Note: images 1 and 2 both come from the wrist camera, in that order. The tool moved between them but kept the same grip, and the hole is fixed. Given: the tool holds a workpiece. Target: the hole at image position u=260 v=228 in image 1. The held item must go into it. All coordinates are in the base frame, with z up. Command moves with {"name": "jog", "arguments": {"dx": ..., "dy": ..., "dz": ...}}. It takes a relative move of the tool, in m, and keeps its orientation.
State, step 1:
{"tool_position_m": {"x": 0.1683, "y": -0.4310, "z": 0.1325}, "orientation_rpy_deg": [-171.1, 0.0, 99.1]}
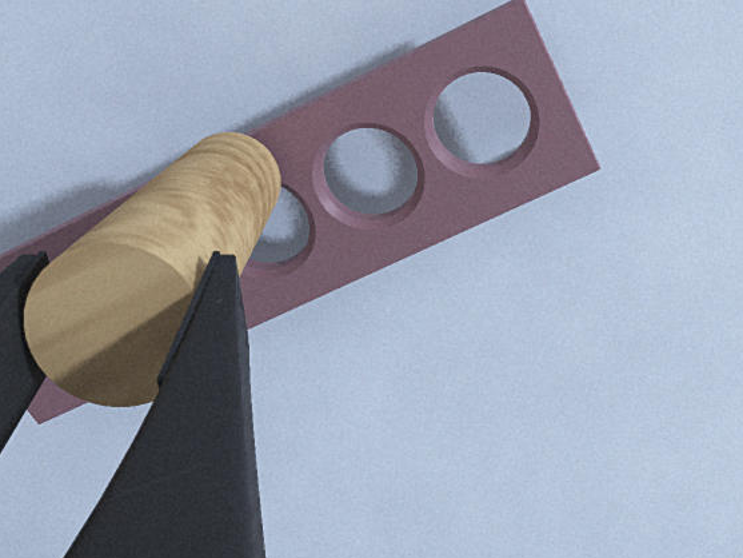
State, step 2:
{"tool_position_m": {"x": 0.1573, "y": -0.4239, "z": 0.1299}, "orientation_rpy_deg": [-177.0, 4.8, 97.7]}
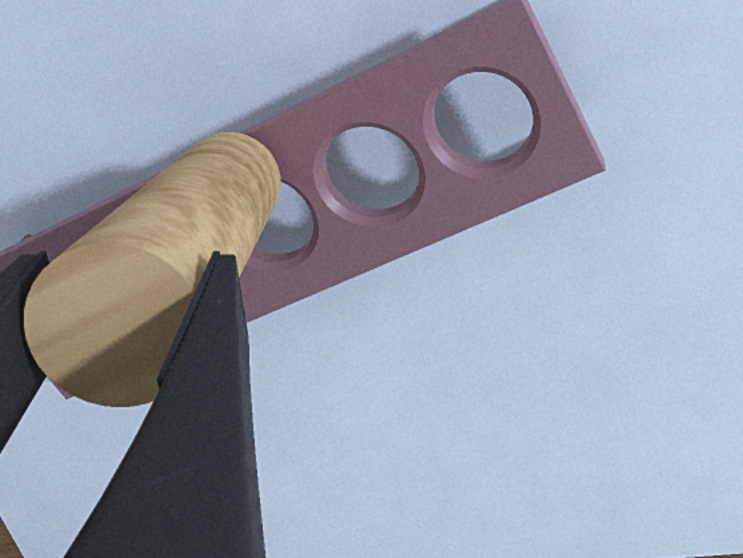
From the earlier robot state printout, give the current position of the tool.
{"x": 0.1573, "y": -0.4239, "z": 0.1299}
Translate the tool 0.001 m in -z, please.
{"name": "jog", "arguments": {"dx": 0.0000, "dy": 0.0000, "dz": -0.0010}}
